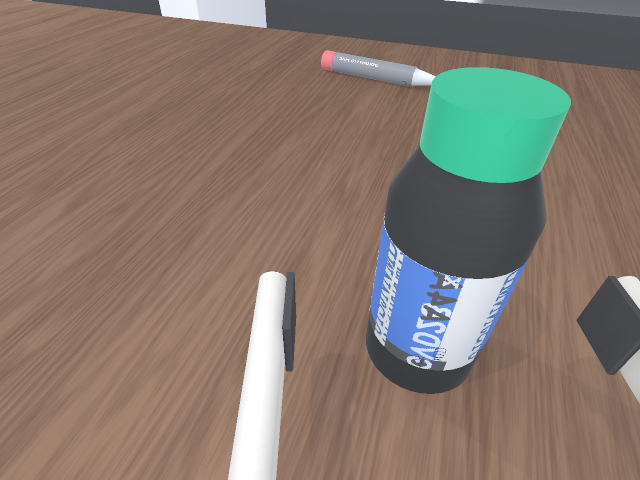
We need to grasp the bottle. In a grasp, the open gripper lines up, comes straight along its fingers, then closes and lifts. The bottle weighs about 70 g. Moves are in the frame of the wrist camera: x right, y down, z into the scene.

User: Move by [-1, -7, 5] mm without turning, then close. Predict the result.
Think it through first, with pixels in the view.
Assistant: Open fingertips: [292, 269] and [575, 272]
Their height above the table: 44 mm
Way in: clear.
The fingers overlap it by 15 mm from their tips.
Width at the pads: 37 mm
Once gripped, the pads press on it about 15° from head-on.
Weight: about 70 g
Center of mass: [444, 262]
The pads can hold that.
Answer: It's held firmly, and lifts cleanly.

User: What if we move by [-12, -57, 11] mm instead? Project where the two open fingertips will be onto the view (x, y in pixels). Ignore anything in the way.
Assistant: [256, 100] and [525, 104]

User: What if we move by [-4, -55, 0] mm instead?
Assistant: [279, 92] and [574, 97]
